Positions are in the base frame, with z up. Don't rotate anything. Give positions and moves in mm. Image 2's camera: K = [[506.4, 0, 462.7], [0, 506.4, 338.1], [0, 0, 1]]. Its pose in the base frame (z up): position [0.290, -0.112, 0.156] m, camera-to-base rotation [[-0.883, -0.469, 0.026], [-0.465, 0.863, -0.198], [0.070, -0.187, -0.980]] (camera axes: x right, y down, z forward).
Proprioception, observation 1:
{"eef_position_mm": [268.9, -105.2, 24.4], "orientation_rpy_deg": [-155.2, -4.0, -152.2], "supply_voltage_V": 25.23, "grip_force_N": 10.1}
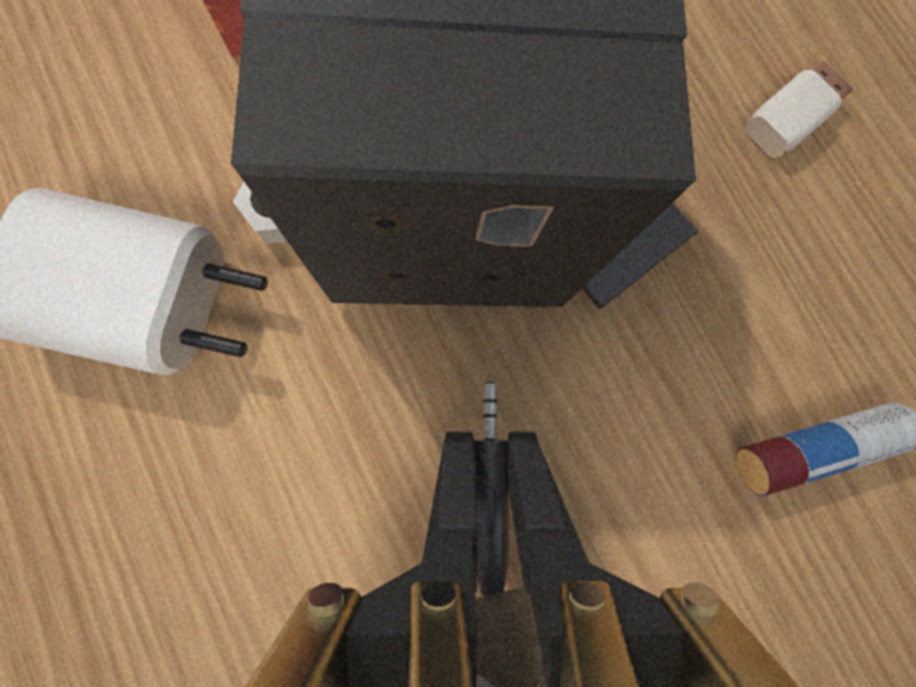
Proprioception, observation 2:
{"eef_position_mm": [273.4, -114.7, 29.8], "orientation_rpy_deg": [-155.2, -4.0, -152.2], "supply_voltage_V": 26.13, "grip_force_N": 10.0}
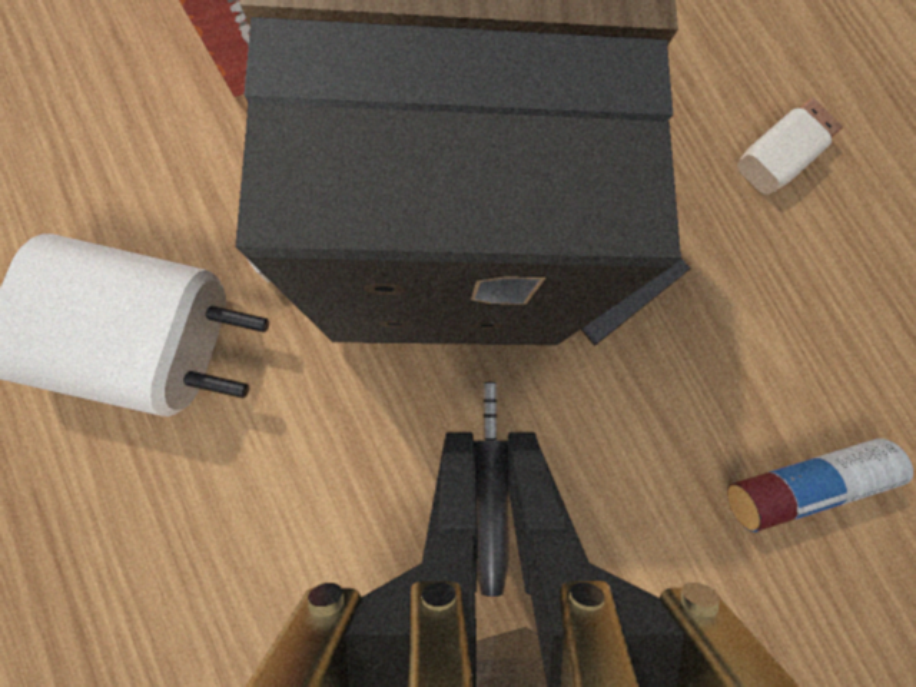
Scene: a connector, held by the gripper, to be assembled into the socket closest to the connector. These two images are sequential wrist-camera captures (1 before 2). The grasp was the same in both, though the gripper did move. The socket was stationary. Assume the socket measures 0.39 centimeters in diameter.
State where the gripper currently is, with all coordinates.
[273.4, -114.7, 29.8]
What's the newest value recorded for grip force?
10.0 N
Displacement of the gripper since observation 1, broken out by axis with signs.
[4.5, -9.5, 5.4]
